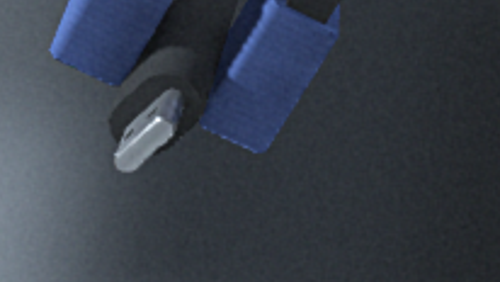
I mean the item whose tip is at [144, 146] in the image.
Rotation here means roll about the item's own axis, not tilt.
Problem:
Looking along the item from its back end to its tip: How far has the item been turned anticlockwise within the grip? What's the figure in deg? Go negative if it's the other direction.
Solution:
15

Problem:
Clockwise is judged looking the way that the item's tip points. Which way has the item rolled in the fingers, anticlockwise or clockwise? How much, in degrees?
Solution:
Anticlockwise, 15°

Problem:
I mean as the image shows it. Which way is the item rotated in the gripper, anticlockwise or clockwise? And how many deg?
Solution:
Clockwise, 15°
